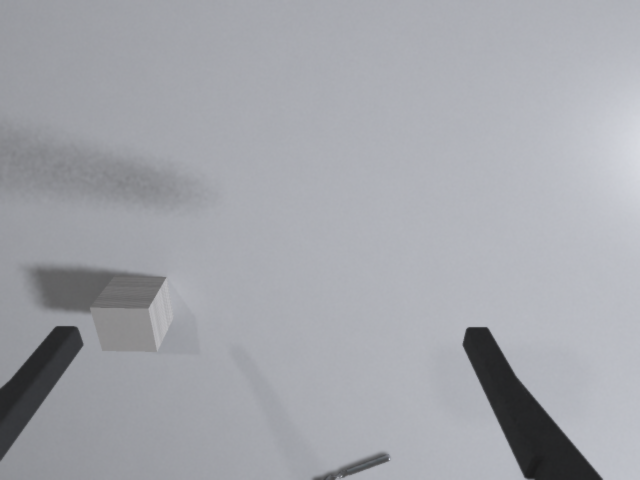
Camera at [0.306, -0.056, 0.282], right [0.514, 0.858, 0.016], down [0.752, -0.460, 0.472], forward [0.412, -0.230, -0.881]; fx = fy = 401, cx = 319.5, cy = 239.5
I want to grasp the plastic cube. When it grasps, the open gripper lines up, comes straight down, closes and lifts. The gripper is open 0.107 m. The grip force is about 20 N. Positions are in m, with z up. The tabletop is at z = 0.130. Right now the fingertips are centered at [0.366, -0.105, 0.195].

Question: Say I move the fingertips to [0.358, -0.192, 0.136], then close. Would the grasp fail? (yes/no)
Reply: no

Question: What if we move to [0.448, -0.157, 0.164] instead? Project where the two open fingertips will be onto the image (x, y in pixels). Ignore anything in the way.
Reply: [168, 451] and [400, 450]

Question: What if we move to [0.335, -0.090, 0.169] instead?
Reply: [82, 187] and [443, 191]

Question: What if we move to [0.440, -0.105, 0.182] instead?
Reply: [245, 439] and [522, 438]
